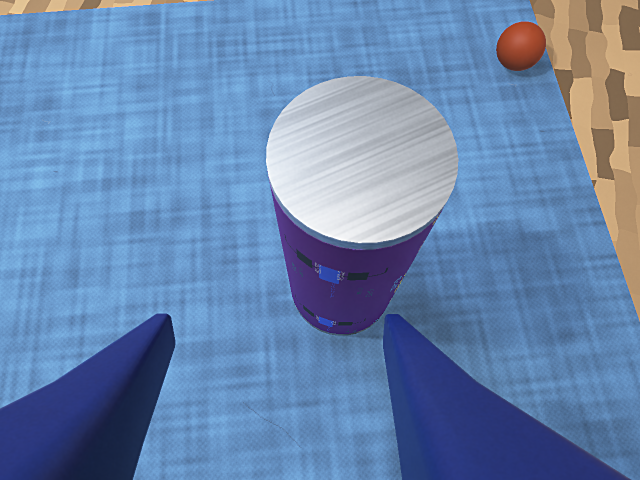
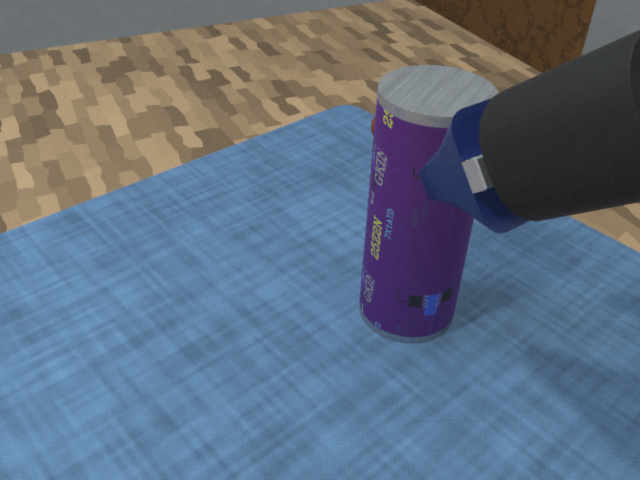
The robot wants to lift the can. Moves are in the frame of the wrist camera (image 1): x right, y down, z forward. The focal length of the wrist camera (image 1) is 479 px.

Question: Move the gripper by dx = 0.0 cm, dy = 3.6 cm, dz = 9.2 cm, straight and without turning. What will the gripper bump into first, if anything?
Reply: Nothing
